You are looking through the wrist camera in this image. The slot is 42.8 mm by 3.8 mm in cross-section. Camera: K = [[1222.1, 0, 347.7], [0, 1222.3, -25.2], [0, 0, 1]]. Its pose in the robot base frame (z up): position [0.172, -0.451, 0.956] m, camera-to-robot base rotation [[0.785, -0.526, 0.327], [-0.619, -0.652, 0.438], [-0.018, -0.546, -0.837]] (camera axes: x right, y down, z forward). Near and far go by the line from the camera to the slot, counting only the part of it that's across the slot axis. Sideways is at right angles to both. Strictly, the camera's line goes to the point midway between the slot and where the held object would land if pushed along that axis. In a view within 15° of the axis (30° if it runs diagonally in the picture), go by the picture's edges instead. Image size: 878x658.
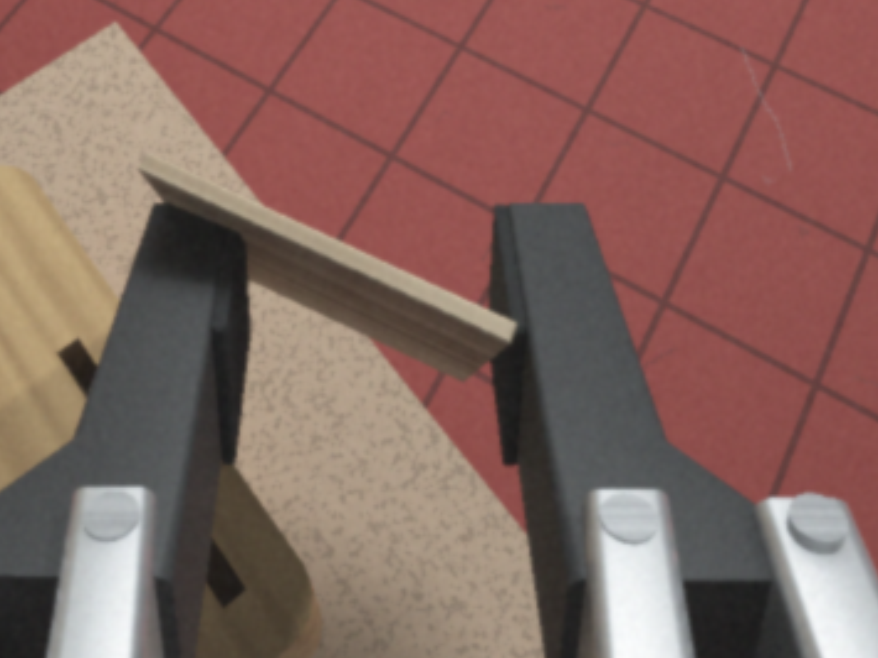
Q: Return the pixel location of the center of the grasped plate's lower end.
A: x=337, y=314
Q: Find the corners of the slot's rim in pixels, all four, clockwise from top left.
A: x=56, y=353, x=78, y=337, x=246, y=589, x=223, y=609
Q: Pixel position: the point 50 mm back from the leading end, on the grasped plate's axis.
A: x=326, y=263
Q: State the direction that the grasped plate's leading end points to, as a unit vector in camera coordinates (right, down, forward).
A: [0.02, 0.37, 0.93]
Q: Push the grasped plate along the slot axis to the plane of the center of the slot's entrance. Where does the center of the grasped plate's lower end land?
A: x=337, y=319
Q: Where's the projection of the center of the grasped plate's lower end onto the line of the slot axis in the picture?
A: x=144, y=462
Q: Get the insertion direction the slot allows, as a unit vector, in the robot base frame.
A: [0.00, 0.00, -1.00]
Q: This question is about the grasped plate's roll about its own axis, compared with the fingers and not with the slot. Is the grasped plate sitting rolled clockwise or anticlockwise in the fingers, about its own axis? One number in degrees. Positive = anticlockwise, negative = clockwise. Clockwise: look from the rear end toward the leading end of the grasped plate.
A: -24.5
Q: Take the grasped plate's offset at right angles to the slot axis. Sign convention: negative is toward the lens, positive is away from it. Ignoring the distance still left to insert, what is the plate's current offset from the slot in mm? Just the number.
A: 9.4
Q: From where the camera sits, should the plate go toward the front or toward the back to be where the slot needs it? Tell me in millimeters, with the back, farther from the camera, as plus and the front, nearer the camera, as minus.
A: -9.4 mm
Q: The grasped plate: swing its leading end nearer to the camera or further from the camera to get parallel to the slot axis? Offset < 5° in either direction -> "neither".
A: nearer
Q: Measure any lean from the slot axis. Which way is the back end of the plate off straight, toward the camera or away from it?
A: Toward the camera, by 10.7°.
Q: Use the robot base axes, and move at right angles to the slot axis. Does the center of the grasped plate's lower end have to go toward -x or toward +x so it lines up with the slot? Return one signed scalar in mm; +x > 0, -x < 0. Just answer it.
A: -33.6
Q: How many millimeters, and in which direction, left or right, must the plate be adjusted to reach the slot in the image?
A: 32.3 mm, left
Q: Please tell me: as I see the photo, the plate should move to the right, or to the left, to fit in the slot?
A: To the left
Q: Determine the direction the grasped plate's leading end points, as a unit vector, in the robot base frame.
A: [0.12, 0.16, -0.98]
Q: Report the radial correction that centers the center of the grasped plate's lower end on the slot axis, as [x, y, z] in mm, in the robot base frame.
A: [-33.6, 0.4, 0.0]
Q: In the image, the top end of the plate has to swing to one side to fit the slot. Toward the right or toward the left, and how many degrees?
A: Toward the right, 4.0°
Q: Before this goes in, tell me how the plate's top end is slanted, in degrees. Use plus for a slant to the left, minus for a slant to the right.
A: +4.0°
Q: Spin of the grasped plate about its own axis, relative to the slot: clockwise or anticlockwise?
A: anticlockwise
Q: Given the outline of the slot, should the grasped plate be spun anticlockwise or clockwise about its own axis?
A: clockwise
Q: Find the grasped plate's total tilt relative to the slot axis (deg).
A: 11.4°
